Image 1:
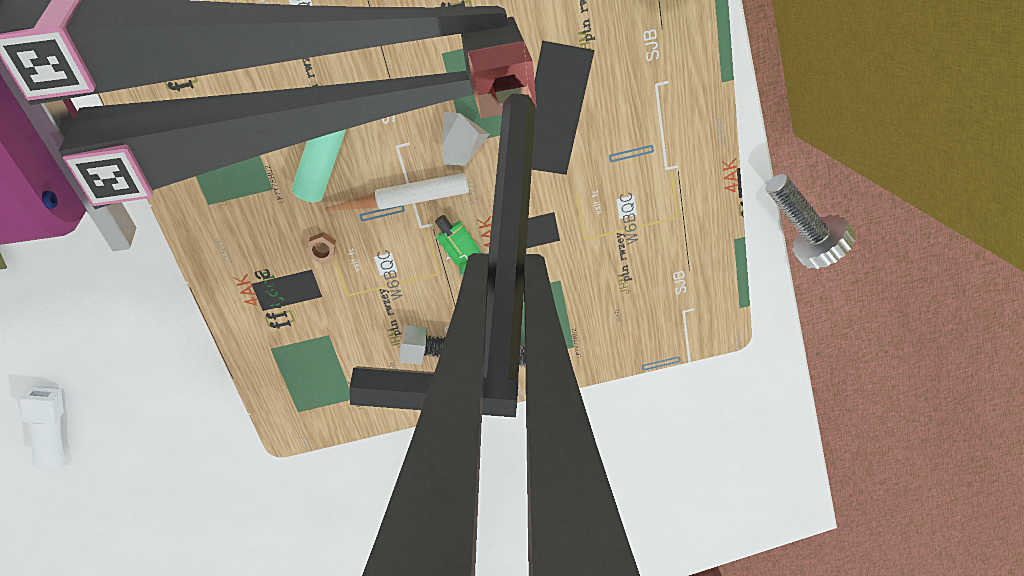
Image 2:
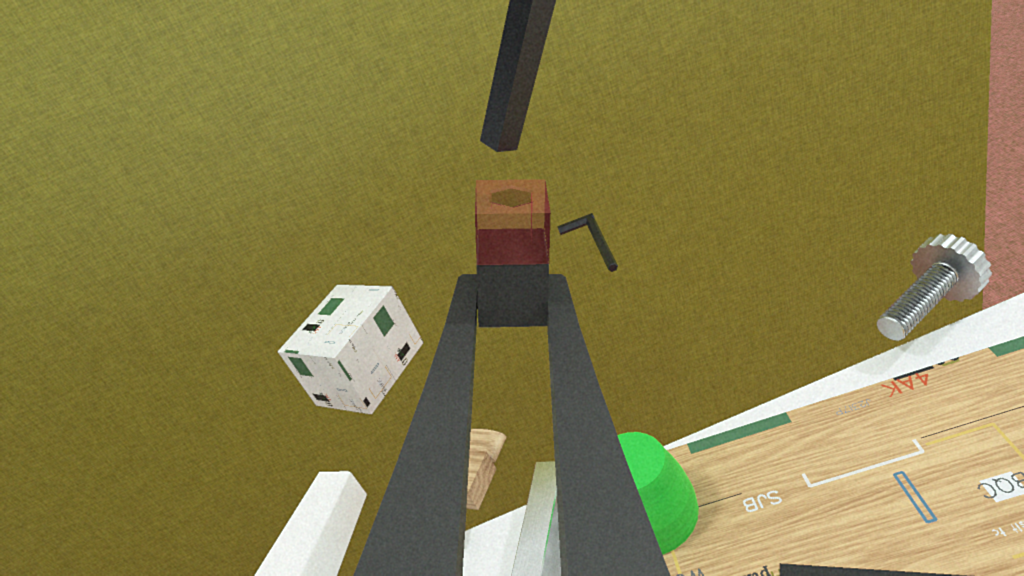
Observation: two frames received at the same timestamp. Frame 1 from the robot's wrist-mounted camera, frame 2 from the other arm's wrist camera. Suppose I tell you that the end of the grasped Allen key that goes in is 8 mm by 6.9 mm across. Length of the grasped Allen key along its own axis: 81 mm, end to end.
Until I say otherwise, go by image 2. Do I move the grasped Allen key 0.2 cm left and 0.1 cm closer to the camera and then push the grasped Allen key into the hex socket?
No. That move goes the wrong way. Swing the grasped Allen key's rear end 11.6 degrees left and 16.0 degrees farther from the camera, pivoting on its tip. Roll it 7.2 degrees counterclockwise, as seen from its rear end. Shift the grasped Allen key 0.2 cm right and 0.1 cm closer to the camera. Then slide it straight in.
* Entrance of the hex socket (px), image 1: (506, 90)
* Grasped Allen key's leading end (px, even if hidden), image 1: (519, 103)
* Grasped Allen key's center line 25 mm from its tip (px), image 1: (513, 182)
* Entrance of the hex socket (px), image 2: (511, 195)
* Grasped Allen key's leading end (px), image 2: (499, 141)
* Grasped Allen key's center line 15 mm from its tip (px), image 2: (516, 69)
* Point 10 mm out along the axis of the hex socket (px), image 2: (511, 145)
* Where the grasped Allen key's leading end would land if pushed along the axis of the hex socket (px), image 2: (500, 192)
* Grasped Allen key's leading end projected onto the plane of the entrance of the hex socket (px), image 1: (511, 81)

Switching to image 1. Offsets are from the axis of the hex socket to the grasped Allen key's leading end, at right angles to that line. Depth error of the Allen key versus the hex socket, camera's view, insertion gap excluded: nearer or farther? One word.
nearer

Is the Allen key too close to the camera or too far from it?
Too close
